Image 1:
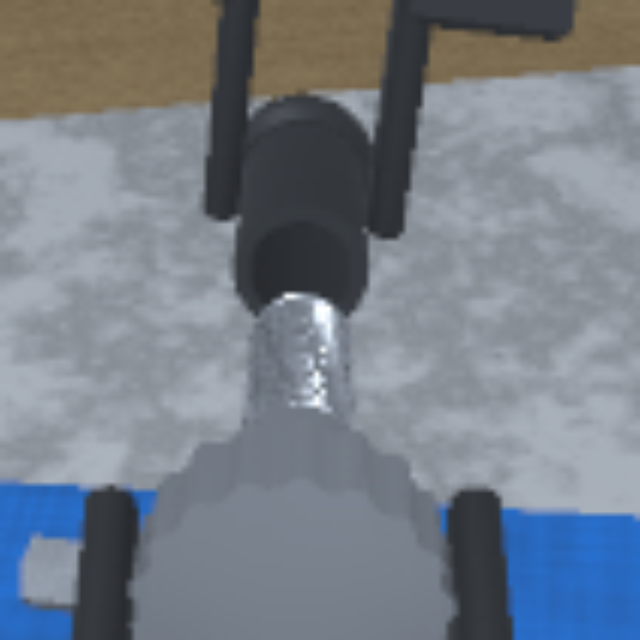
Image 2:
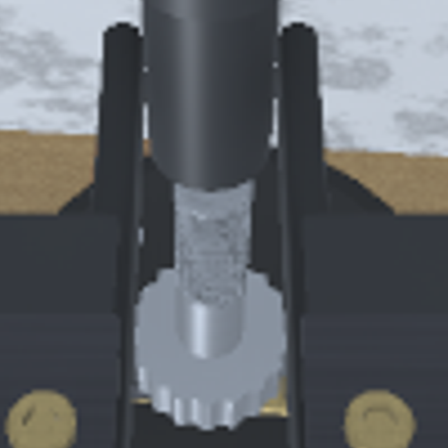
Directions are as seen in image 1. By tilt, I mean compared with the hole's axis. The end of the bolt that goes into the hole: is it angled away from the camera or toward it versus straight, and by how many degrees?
Toward the camera, 2°
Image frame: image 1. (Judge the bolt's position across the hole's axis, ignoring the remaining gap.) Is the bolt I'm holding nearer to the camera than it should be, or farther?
It's farther than it should be.
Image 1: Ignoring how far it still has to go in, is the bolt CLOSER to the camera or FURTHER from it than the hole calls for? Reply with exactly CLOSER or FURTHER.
FURTHER
